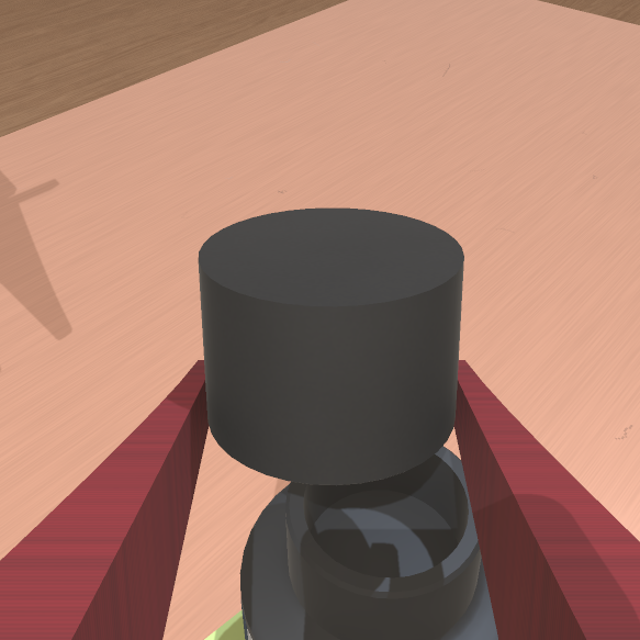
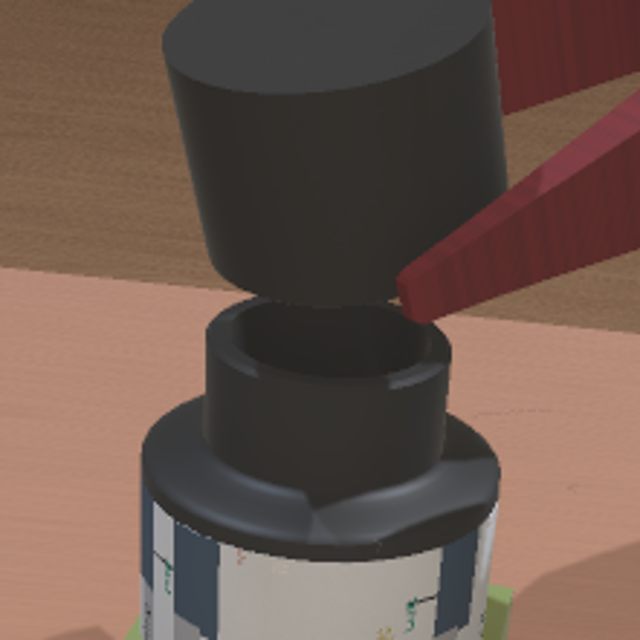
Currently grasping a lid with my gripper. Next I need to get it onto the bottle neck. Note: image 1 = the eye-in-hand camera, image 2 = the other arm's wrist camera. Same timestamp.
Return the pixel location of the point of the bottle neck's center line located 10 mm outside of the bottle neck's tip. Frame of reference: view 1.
[387, 468]

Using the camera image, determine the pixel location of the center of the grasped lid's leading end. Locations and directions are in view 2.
[359, 227]

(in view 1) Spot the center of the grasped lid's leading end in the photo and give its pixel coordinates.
[331, 408]

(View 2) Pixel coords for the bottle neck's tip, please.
[330, 335]

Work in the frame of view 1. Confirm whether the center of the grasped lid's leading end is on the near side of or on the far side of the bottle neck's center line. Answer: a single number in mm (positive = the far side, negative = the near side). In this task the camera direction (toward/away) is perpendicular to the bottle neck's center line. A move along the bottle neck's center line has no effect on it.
3.3

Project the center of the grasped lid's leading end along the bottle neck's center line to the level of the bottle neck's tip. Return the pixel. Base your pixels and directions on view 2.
[350, 364]

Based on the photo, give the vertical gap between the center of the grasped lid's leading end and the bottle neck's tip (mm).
22.3

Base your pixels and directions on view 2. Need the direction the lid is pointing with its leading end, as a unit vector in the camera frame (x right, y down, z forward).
[0.08, 0.74, 0.67]

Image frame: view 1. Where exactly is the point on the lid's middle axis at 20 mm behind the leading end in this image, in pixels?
[331, 310]

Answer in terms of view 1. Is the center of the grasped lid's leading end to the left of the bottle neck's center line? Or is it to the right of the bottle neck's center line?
Left

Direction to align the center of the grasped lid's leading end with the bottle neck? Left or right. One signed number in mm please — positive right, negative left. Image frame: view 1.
10.8

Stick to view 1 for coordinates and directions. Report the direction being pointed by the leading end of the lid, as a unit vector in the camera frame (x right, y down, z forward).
[0.00, 0.94, 0.33]

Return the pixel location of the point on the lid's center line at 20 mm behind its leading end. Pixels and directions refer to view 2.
[339, 100]

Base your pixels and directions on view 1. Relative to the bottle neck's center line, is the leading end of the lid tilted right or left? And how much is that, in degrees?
1° right

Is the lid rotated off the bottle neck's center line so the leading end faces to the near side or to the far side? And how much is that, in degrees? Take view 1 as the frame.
14° to the near side

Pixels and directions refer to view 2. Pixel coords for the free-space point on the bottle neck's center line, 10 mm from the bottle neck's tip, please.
[333, 276]

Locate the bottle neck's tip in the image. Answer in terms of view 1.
[385, 502]

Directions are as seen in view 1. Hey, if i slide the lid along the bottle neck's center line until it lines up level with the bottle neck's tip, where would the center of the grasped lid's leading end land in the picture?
[331, 486]
